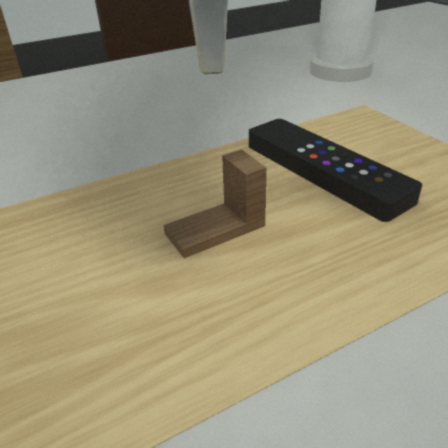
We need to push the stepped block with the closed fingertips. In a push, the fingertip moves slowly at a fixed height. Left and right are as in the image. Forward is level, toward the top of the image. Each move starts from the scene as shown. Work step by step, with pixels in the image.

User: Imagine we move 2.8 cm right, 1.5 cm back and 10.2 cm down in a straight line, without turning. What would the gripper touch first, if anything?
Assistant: Path of the gripper's tip: (212, 70) to (255, 207)
Height above the table: 12.4 cm to 2.2 cm
After 7.4 cm, a finger hits the stepped block at (239, 169).
Answer: The stepped block

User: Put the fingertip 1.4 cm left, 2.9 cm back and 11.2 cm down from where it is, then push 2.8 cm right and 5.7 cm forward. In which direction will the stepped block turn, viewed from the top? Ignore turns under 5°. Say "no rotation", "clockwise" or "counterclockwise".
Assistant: Center of mass: (230, 204)
Path: (201, 230) to (235, 189)
Looking along the push, its line passes 1.1 cm left of the center of mass.
Pushing on the left turns it clockwise.
Answer: clockwise
